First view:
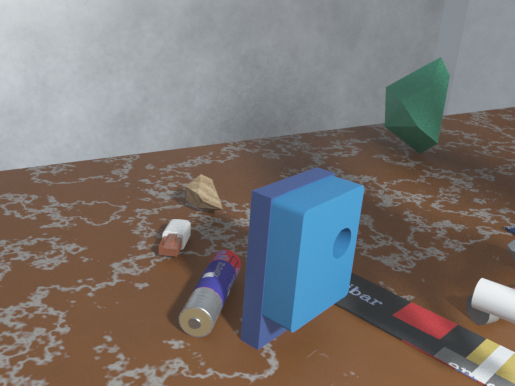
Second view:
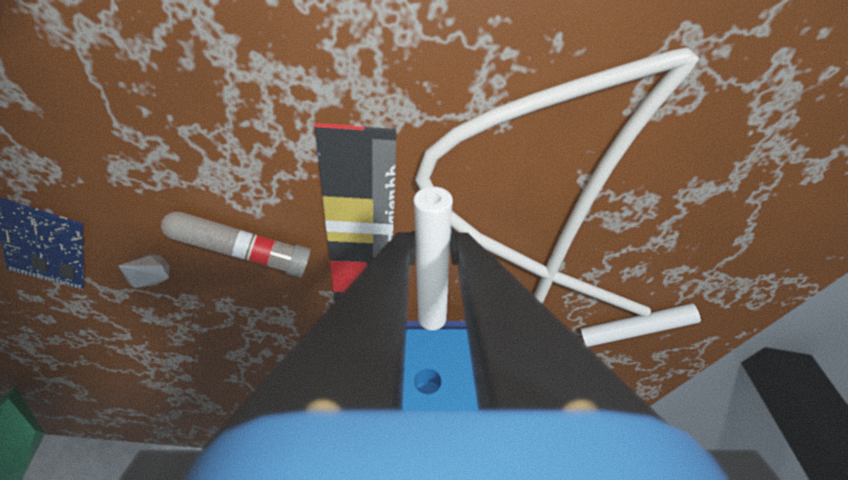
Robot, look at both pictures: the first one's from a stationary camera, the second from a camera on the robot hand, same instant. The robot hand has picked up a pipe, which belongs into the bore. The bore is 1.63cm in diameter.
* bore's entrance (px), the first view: (342,243)
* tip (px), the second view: (432,317)
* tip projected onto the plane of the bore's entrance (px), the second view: (430,386)
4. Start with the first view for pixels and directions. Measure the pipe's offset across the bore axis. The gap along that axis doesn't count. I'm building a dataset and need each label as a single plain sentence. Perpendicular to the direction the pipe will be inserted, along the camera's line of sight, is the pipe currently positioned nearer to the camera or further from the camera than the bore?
It is positioned nearer to the camera.
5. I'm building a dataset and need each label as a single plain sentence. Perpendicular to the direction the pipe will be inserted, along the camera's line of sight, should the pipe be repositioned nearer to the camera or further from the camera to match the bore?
It should be repositioned further from the camera.
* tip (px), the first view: (477,292)
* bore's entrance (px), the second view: (427,381)
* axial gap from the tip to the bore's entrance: 68 mm
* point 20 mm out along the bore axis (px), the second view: (428,363)
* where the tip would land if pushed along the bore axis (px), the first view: (341,238)
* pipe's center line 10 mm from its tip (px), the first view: (501,301)
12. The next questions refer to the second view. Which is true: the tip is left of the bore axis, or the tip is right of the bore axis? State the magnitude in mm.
2 mm right
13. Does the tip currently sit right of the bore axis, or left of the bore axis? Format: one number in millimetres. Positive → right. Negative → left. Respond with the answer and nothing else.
2
